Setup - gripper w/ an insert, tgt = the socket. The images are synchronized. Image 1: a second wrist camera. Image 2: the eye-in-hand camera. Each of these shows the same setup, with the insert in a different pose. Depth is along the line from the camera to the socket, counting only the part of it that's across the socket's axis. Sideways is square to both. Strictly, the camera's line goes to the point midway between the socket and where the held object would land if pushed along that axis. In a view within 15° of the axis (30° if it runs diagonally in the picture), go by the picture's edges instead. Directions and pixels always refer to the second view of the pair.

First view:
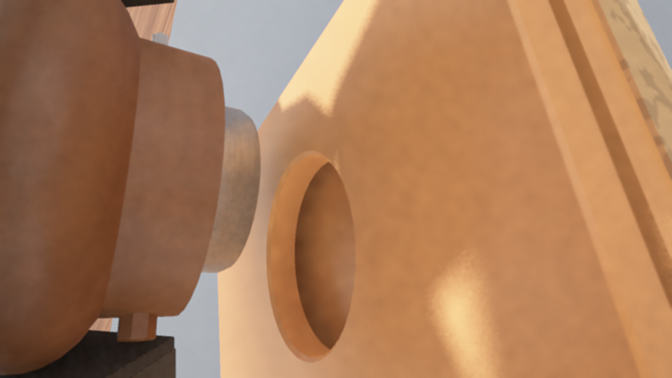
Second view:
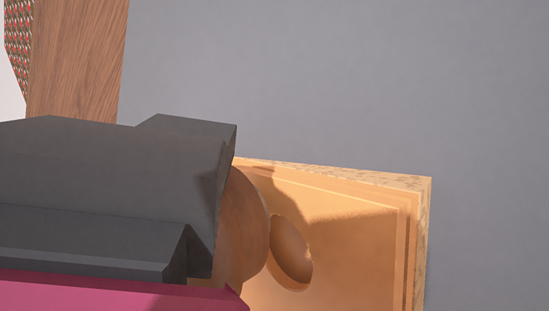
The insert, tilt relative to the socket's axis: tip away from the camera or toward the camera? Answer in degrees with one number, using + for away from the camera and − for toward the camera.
4.4

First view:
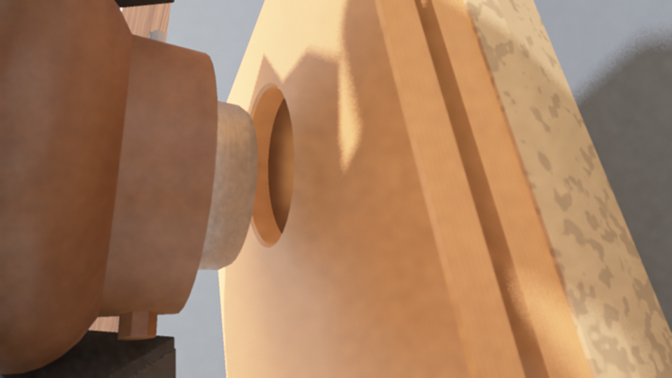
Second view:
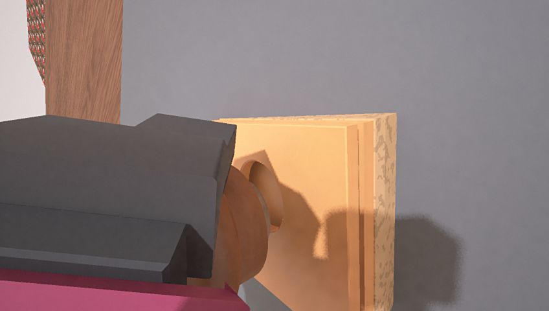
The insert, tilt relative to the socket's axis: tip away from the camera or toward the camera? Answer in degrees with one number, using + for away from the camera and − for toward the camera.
6.1

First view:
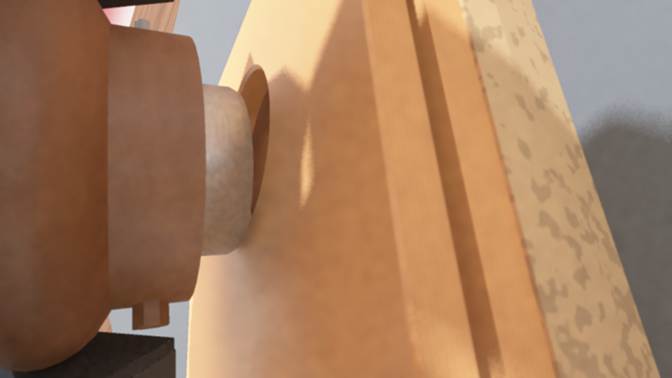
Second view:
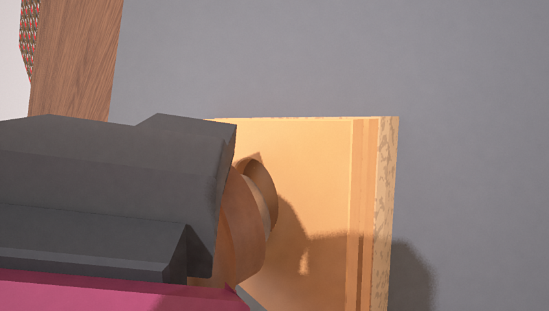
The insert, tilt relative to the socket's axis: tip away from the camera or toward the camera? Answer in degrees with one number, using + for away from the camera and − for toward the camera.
-4.1

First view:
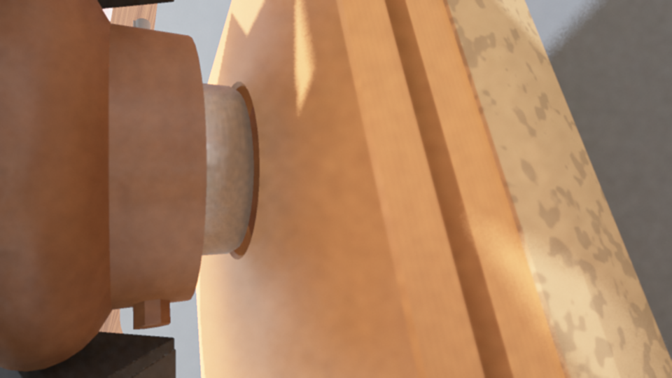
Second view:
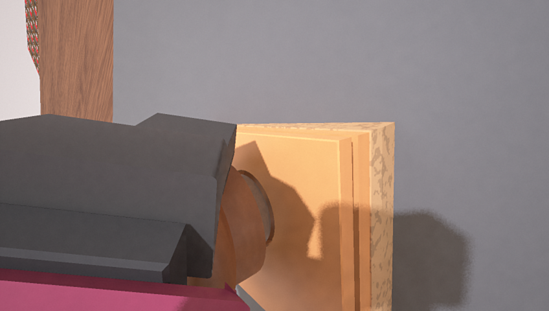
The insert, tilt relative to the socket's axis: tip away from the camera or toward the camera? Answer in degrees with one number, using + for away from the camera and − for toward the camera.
0.0
